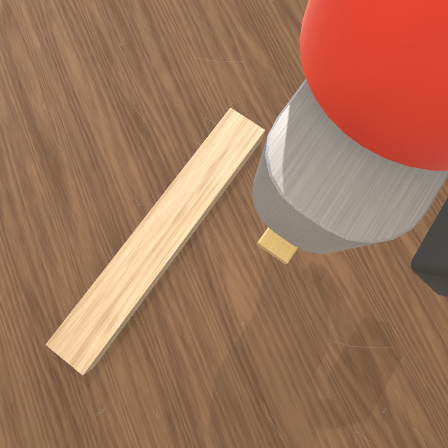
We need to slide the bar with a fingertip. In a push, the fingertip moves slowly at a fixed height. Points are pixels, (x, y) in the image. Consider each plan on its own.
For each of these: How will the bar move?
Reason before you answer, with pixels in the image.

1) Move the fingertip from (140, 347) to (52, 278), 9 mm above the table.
Center of mass: (165, 231)
Looking along the push, its line passes 77 mm left of the center of mass.
Pushing on the left turns it clockwise.
Answer: It slides, and turns clockwise by about 30° (seen from above).

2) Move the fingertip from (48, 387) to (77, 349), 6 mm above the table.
Center of mass: (165, 231)
The line of the push goes through the center of mass.
That leaves almost no lever to turn it.
Answer: It slides along with almost no turn.
